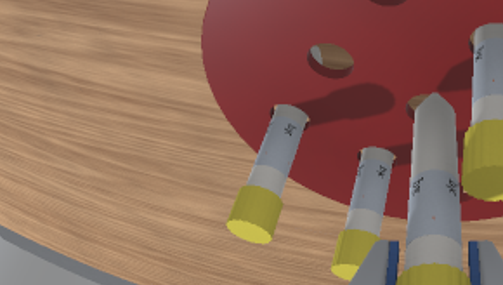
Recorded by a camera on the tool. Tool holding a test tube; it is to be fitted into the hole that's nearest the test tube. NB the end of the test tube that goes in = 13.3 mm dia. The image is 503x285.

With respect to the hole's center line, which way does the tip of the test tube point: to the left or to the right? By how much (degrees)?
left, 3.4 degrees

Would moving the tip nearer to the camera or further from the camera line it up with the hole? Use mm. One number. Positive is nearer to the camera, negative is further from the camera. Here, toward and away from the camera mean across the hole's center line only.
-10.8

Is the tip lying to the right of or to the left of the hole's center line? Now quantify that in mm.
right, 1.7 mm

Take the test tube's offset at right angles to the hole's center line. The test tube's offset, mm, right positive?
1.7 mm

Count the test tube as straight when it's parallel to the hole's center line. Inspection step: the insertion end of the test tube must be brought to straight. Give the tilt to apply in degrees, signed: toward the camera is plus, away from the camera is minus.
15.7°

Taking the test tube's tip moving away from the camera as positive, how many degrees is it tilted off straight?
15.7°

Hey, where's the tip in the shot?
[434, 96]

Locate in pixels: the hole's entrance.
[428, 110]

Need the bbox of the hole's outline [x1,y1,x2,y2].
[405, 94, 451, 124]

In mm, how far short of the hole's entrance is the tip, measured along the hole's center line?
2.7 mm

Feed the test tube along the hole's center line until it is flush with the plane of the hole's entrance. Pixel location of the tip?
[435, 90]

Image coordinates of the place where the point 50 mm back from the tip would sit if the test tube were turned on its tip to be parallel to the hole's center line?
[419, 223]

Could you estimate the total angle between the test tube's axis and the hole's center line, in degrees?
16.0 degrees
